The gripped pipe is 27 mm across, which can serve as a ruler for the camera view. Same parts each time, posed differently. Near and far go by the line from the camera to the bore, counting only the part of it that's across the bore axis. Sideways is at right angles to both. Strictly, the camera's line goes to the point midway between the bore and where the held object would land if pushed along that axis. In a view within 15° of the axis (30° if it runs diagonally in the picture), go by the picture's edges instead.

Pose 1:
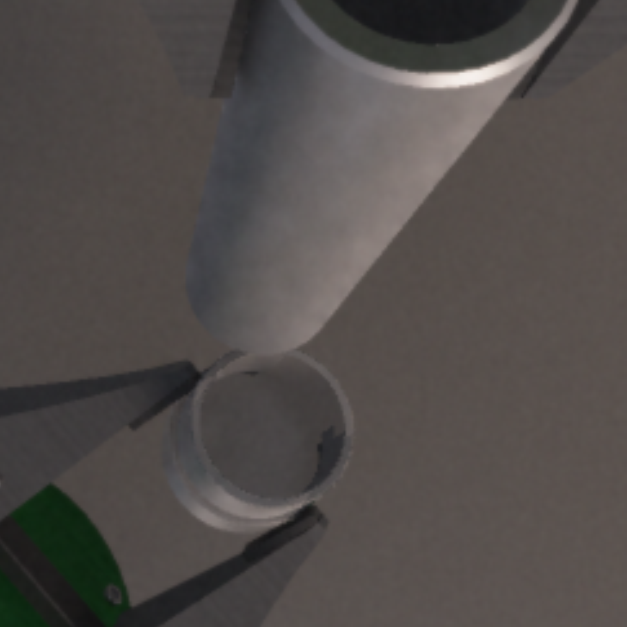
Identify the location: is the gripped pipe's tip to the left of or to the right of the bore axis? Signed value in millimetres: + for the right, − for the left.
-4

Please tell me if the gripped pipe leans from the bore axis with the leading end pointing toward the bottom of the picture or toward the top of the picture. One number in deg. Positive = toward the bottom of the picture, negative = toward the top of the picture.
-2

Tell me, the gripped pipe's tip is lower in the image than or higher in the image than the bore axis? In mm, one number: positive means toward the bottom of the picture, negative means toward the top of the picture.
-22

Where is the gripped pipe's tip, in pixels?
(260, 280)

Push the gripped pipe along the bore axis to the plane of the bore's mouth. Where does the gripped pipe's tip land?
(242, 307)

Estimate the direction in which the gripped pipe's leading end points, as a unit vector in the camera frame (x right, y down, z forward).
[0.04, 0.32, 0.95]

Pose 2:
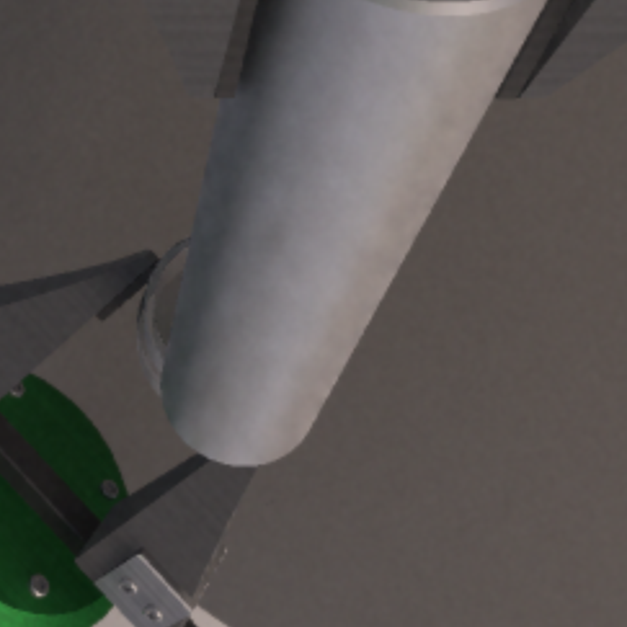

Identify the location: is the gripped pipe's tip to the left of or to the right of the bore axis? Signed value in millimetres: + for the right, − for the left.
0

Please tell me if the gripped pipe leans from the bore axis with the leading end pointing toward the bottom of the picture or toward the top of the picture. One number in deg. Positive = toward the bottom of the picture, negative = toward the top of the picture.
+13

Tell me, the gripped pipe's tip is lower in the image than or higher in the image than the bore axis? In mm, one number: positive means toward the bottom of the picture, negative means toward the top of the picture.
+18

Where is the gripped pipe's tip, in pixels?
(238, 390)

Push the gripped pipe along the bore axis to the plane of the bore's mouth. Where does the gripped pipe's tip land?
(232, 400)

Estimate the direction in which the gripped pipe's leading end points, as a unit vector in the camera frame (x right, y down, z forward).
[-0.01, 0.52, 0.86]

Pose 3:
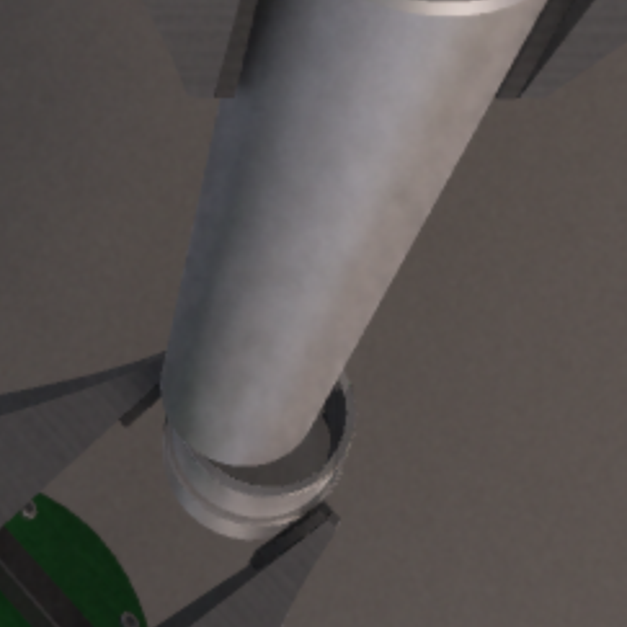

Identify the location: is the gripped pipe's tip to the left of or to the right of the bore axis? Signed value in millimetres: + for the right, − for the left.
-5

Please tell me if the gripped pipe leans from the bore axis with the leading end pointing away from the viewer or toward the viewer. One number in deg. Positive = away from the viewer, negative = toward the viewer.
-7

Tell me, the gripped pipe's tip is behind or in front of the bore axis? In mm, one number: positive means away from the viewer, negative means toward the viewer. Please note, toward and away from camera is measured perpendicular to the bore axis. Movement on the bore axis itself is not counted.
+1

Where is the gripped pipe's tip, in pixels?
(238, 390)

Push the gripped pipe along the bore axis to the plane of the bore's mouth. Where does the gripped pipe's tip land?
(237, 392)

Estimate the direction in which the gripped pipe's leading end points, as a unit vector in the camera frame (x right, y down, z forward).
[-0.01, 0.52, 0.86]

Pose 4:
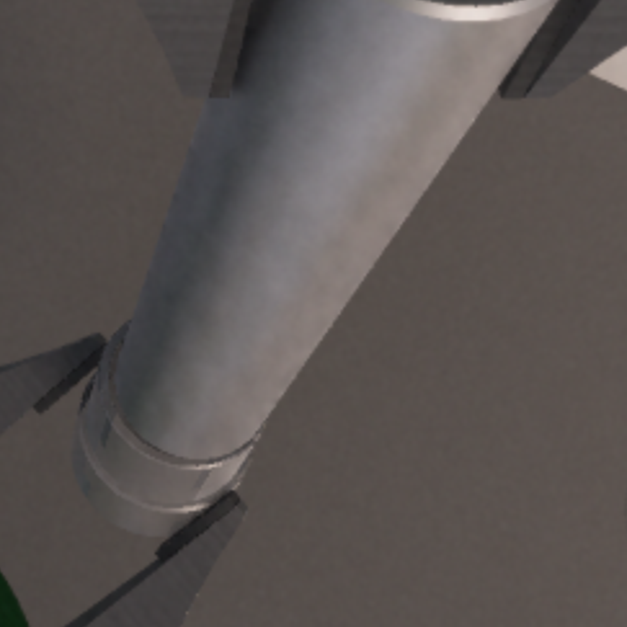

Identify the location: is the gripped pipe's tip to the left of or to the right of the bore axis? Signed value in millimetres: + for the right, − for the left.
+1

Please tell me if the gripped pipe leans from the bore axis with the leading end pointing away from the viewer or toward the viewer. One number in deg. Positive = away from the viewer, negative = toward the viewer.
+2

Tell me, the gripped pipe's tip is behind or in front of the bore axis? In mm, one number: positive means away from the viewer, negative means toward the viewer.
-2

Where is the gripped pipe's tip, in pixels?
(192, 383)

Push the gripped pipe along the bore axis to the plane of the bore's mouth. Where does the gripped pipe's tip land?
(187, 393)

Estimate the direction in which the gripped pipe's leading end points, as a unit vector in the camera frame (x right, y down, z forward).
[-0.08, 0.50, 0.86]

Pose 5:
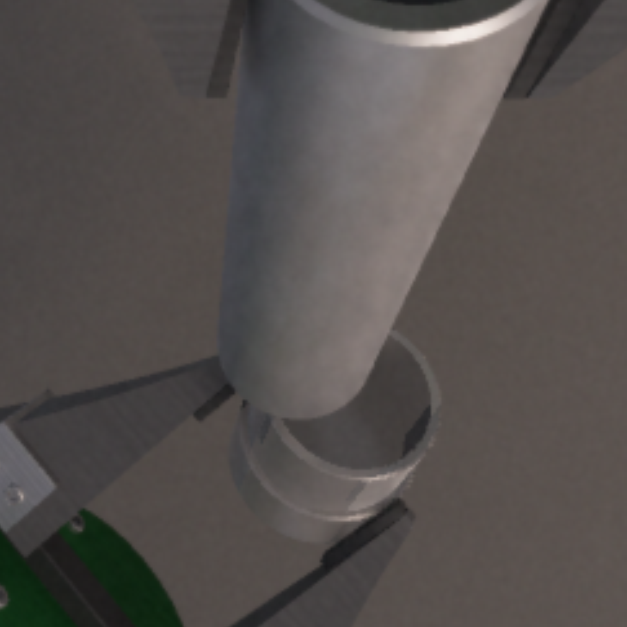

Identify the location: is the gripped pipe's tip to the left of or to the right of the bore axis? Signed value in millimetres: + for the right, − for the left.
-13

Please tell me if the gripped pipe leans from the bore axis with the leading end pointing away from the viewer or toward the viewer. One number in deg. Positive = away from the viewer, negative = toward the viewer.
+7

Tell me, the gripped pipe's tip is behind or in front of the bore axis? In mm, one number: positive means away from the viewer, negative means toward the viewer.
+1

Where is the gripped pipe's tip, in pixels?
(294, 343)

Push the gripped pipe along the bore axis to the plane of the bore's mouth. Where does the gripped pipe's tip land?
(290, 353)

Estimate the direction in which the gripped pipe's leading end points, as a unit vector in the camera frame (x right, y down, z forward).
[0.09, 0.43, 0.90]

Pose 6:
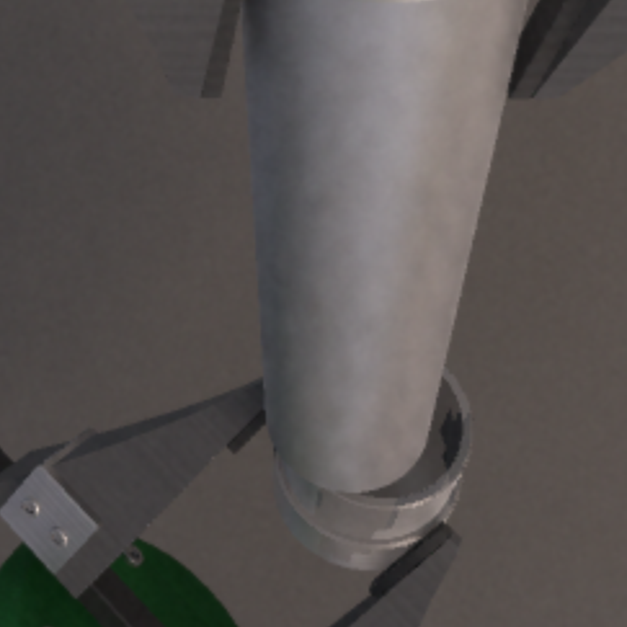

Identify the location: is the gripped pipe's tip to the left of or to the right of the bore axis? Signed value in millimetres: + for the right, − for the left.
-5

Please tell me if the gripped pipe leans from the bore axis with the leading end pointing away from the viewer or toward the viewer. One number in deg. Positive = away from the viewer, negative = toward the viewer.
-2

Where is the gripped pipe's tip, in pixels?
(346, 415)

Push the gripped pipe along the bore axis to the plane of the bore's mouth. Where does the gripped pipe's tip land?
(345, 419)

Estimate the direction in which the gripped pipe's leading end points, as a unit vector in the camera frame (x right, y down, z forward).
[0.17, 0.55, 0.82]

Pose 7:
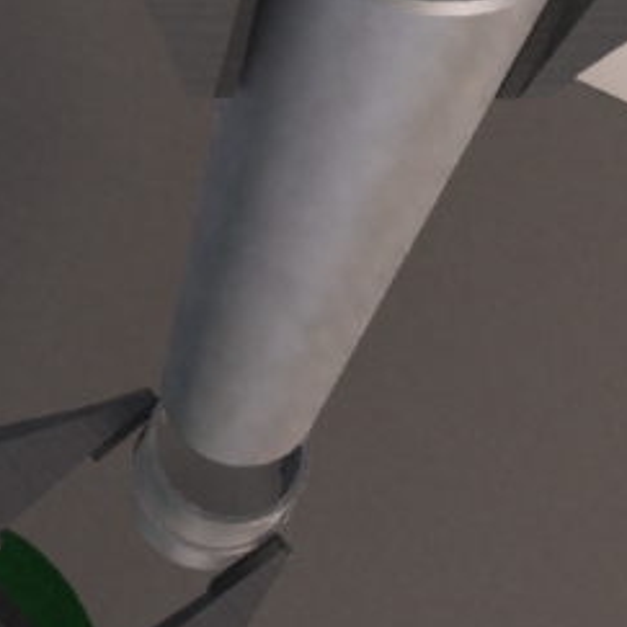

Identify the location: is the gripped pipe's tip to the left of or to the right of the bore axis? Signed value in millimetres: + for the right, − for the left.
-3

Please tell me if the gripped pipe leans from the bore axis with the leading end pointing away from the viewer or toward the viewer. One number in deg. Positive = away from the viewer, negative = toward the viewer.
-3

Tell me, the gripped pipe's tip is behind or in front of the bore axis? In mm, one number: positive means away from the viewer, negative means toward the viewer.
+1

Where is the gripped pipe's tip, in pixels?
(238, 390)

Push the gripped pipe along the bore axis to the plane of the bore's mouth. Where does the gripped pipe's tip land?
(219, 429)

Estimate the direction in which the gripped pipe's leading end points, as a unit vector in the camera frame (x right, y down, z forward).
[-0.01, 0.52, 0.86]

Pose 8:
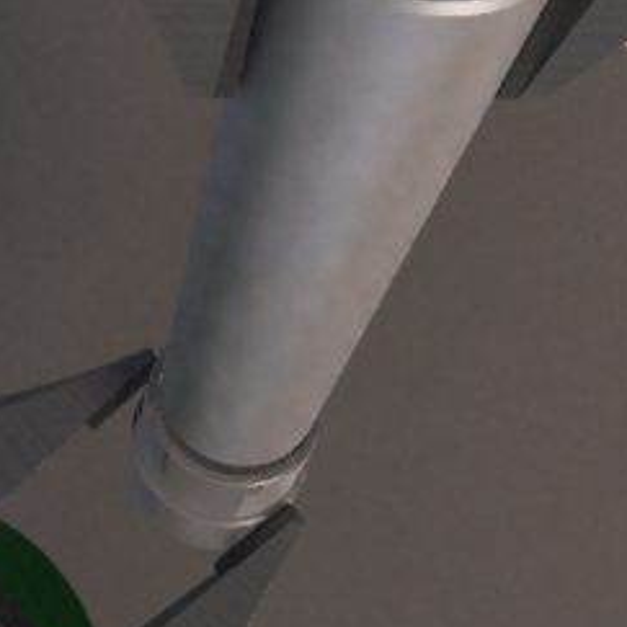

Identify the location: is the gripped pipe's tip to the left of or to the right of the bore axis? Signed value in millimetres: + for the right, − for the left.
0

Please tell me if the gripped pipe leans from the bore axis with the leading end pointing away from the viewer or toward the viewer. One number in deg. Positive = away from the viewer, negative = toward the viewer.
0

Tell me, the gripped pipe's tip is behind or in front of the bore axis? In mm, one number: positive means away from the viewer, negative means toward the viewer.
0

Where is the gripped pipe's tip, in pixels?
(238, 390)

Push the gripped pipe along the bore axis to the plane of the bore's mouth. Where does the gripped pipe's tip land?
(235, 399)

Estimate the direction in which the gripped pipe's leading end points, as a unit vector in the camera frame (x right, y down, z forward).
[-0.01, 0.52, 0.86]
